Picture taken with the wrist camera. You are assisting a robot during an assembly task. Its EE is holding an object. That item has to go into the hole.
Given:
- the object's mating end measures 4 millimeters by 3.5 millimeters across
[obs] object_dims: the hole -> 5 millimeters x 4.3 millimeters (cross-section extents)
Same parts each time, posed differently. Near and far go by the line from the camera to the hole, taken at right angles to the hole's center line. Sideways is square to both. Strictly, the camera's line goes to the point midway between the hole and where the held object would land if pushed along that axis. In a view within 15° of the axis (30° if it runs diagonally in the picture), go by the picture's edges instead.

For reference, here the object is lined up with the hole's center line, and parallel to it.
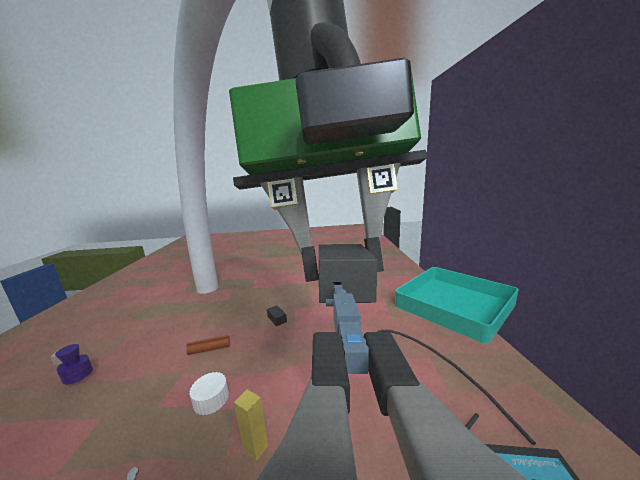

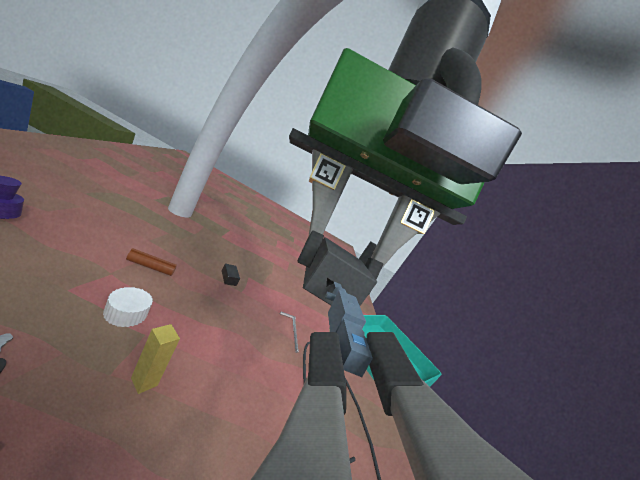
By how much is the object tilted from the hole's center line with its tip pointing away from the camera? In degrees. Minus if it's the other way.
-1
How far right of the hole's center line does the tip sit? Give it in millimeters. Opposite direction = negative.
3
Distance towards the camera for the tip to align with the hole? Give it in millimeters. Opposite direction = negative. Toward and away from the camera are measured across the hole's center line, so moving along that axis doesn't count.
2
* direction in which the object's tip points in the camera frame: [-0.01, -0.18, 0.98]

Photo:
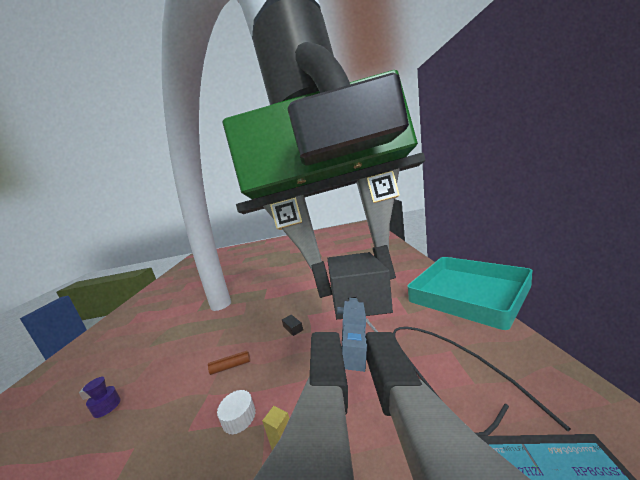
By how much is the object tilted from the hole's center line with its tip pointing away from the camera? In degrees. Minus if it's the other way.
10
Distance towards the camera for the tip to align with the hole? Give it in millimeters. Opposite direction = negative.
-1
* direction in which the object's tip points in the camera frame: [0.15, -0.03, 0.99]

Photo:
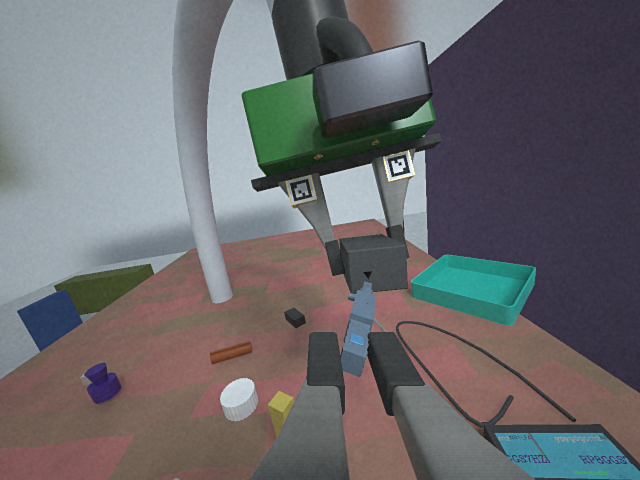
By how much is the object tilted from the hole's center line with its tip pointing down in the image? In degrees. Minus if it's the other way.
-3
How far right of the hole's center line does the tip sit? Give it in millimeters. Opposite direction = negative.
-1
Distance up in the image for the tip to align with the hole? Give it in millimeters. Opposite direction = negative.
3
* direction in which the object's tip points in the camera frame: [0.27, -0.20, 0.94]

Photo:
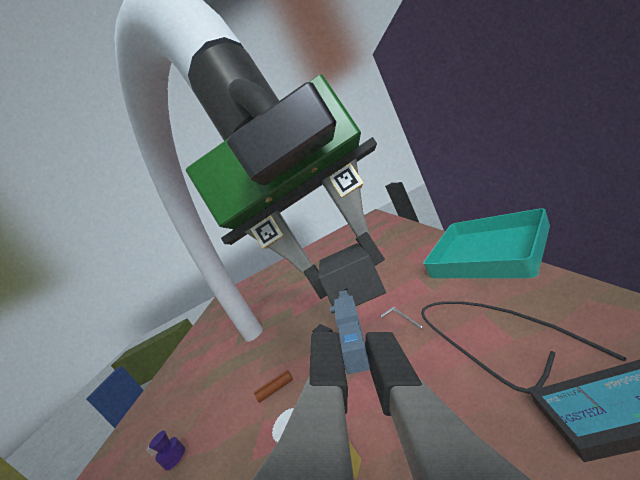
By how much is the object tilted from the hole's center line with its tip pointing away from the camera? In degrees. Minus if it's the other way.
2
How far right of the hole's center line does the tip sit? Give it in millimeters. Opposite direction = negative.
-1
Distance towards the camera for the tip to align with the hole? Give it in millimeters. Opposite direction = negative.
-3
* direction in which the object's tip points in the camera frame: [0.06, -0.10, 0.99]

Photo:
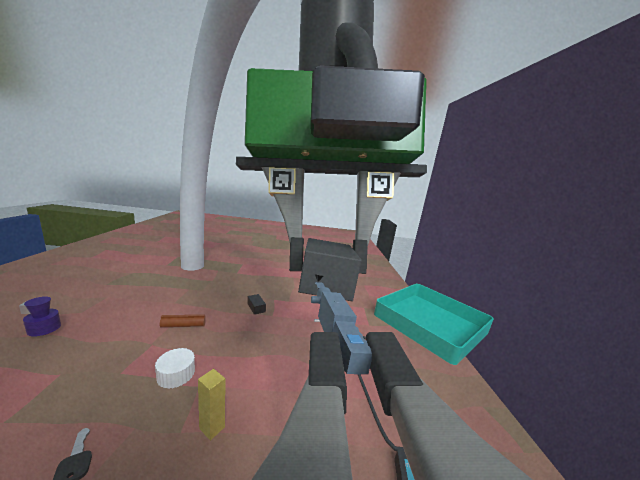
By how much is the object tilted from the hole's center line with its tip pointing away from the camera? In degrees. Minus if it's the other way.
-2
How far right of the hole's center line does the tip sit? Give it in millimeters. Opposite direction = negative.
0
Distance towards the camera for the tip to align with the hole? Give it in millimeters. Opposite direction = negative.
1
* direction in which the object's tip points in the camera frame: [-0.17, -0.19, 0.97]

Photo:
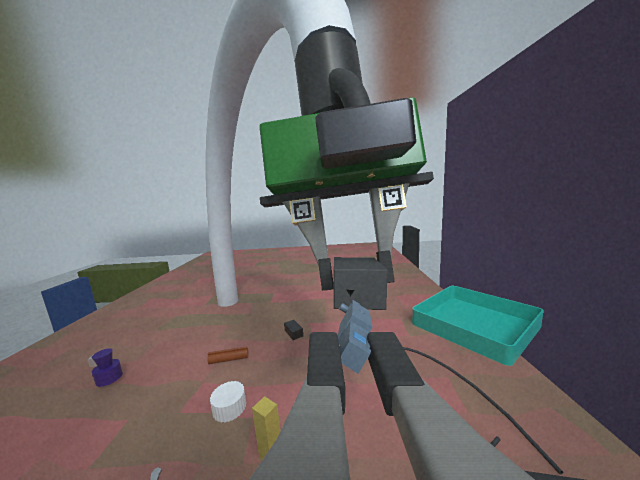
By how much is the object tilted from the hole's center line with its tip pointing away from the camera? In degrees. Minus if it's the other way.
6
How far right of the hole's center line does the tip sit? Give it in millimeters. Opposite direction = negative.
1
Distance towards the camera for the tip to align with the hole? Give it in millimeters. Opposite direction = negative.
1
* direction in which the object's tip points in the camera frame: [0.16, 0.00, 0.99]

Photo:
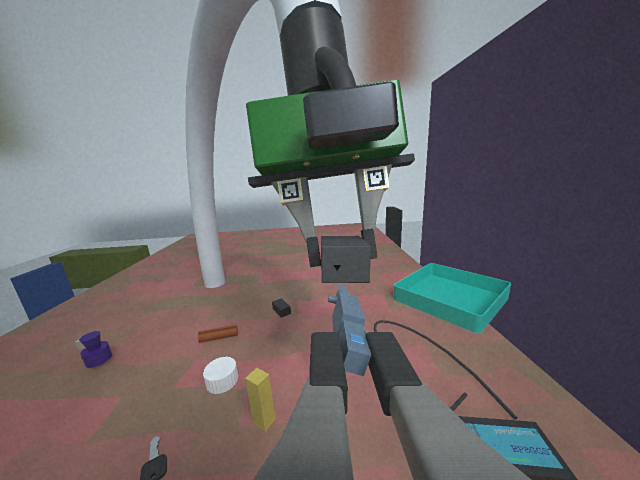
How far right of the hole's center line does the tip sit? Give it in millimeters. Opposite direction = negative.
-1
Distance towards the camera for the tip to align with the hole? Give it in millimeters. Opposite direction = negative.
3
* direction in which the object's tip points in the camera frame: [0.03, -0.16, 0.99]
